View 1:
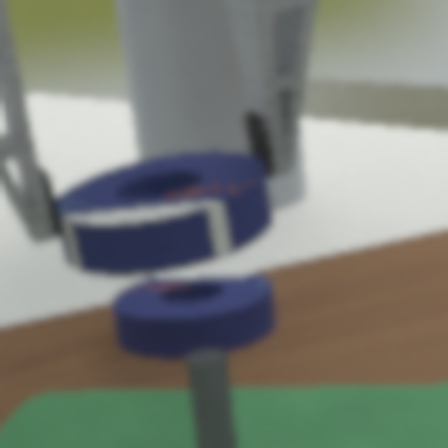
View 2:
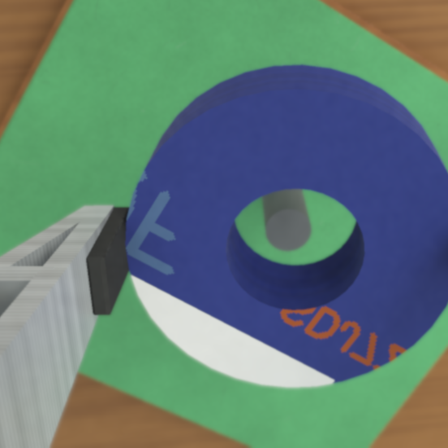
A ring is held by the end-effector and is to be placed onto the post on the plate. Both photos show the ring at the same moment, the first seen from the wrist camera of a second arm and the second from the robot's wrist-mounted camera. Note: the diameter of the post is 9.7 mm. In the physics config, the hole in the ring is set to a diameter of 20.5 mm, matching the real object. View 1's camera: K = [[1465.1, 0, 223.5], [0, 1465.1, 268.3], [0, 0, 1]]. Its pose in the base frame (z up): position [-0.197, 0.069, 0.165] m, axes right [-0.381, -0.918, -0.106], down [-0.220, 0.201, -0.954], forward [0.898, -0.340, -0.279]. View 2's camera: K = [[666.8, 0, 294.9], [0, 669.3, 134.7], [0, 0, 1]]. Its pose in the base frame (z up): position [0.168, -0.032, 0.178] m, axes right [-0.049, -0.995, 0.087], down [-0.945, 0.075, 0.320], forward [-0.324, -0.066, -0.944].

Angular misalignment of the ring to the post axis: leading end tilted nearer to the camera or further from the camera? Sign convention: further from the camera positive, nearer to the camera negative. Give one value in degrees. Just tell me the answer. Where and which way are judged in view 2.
-1
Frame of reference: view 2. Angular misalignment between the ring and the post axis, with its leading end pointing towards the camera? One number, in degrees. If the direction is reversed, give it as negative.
+1
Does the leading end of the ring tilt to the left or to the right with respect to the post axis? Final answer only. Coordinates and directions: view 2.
Right
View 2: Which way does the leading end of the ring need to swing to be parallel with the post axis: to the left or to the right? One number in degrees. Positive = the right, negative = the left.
-5
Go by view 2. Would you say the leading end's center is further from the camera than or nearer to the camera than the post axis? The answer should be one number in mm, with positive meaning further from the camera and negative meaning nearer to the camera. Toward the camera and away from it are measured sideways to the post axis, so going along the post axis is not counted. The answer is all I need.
-16.3
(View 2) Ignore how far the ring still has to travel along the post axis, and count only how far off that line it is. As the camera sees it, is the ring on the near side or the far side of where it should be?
the near side
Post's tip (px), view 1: (206, 356)
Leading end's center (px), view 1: (169, 236)
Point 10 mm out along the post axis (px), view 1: (201, 315)
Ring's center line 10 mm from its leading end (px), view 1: (161, 196)
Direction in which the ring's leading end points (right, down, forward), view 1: [0.17, 0.92, 0.34]
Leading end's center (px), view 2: (295, 211)
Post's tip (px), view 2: (288, 230)
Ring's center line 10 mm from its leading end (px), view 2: (295, 241)
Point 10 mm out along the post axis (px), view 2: (292, 253)
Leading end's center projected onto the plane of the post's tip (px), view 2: (284, 157)
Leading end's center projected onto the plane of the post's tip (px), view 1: (181, 338)
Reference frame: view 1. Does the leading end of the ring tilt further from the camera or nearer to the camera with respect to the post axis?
Further
